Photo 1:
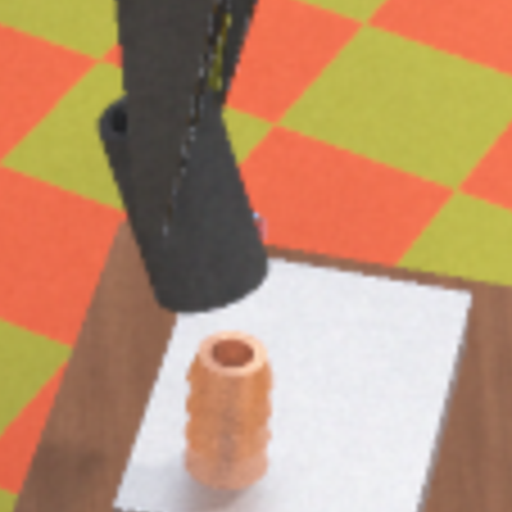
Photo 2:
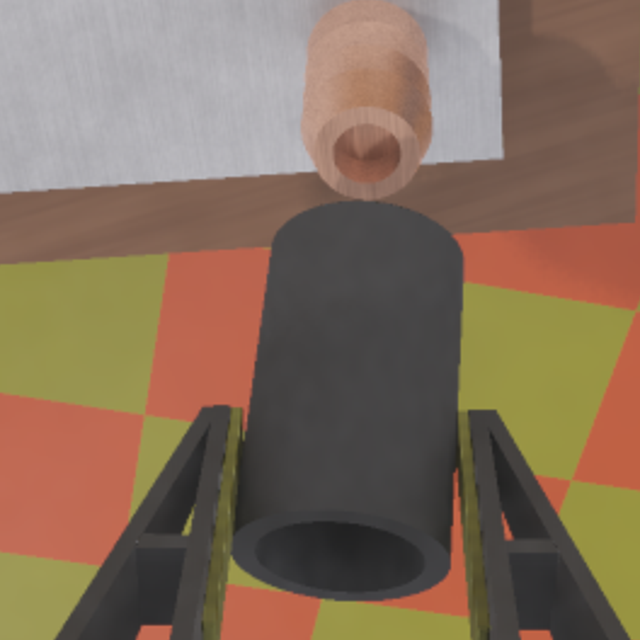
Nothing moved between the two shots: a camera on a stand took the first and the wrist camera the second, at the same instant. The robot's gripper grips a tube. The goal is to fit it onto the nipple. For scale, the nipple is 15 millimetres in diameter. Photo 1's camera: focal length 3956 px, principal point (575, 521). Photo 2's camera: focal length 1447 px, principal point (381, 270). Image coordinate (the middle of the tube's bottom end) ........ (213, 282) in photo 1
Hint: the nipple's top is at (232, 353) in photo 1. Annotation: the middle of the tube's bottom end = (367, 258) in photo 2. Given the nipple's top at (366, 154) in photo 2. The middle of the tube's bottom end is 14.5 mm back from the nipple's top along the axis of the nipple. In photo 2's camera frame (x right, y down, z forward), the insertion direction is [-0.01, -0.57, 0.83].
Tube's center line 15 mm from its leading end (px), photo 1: (187, 205)
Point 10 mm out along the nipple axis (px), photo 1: (235, 307)
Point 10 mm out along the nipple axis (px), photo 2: (366, 202)
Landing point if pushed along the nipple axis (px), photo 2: (367, 185)
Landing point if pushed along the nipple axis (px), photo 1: (209, 348)
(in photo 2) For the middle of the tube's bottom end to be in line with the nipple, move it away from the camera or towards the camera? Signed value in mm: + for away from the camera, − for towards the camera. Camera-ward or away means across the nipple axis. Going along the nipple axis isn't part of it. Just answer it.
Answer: -4.0
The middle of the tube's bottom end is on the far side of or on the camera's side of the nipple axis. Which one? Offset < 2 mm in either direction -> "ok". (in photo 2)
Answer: Far side
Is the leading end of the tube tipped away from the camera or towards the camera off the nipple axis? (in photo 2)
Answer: Towards
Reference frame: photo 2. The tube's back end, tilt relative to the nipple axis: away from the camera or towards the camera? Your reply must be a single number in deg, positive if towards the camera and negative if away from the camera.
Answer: -20.8
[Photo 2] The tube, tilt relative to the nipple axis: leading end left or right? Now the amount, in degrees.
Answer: Right, 4.2 degrees
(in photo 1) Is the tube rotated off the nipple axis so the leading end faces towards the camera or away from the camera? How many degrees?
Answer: Towards, 9.7 degrees
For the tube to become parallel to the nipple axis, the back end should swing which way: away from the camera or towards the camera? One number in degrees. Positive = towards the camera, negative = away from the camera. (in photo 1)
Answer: 9.7
